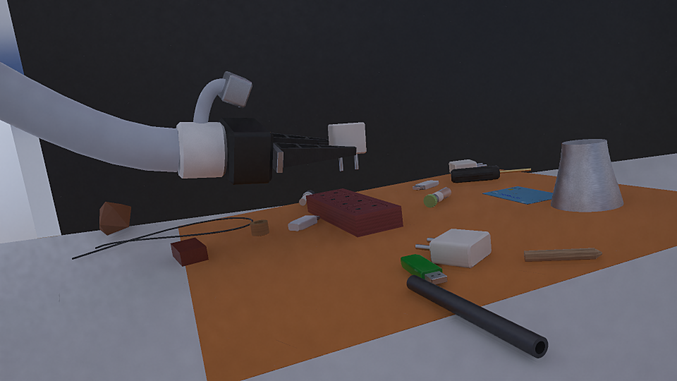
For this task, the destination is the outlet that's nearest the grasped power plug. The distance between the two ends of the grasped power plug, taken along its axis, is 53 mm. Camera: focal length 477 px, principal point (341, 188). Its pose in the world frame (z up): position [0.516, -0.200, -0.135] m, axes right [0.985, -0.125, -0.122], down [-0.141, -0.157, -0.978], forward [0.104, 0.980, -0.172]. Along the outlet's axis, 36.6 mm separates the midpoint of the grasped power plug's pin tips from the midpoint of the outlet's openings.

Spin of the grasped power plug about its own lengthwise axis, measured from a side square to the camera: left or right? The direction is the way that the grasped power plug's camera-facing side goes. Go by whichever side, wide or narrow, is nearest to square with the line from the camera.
right
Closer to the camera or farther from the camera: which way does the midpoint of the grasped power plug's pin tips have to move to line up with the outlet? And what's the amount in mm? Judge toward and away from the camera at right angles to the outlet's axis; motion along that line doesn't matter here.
Unclear from this view: somewhere between 15.0 mm closer and 8.0 mm farther. I'd look again from closer, or from another side.
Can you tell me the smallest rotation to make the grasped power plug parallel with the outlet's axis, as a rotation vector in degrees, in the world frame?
[2, -3, 0]
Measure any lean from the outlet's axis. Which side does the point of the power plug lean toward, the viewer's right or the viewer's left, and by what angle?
The viewer's left, 3°
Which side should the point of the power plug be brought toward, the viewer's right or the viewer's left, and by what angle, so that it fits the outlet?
The viewer's right, 3°
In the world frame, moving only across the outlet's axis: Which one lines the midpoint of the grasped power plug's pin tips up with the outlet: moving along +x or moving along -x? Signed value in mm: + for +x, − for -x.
-1.3
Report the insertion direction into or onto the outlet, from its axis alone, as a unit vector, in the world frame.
[0.00, 0.00, -1.00]
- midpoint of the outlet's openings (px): (352, 202)
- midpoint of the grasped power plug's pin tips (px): (349, 170)
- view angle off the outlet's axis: 78 degrees
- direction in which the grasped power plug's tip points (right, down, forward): [0.07, 0.99, 0.14]
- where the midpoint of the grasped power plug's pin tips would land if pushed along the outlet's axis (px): (353, 201)
